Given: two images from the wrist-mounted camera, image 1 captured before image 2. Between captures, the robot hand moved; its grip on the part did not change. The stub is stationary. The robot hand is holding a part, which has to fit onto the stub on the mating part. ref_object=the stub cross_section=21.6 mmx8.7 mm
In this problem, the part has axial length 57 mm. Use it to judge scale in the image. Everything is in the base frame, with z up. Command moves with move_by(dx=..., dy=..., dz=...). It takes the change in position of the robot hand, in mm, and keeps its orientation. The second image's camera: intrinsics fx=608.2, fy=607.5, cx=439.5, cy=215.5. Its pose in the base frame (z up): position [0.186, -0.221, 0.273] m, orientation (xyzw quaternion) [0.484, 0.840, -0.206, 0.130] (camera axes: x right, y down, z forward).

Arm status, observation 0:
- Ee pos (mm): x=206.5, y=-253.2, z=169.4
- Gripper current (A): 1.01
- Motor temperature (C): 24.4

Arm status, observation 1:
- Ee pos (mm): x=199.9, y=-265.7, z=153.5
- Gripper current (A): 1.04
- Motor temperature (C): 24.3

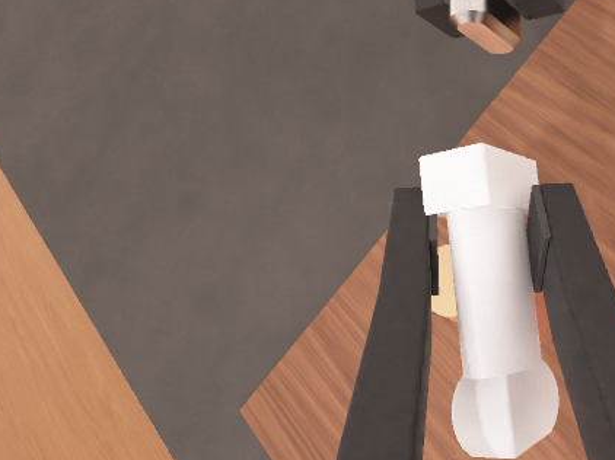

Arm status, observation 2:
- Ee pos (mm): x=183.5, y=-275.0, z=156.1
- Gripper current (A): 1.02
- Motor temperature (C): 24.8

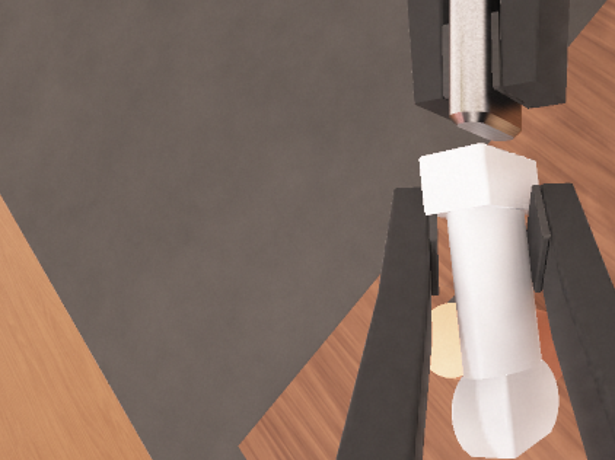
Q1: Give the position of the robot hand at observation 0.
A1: x=206.5, y=-253.2, z=169.4
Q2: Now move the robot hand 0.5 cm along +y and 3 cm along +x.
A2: move_by(dx=30.0, dy=5.0, dz=0.0)
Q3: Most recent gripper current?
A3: 1.02 A
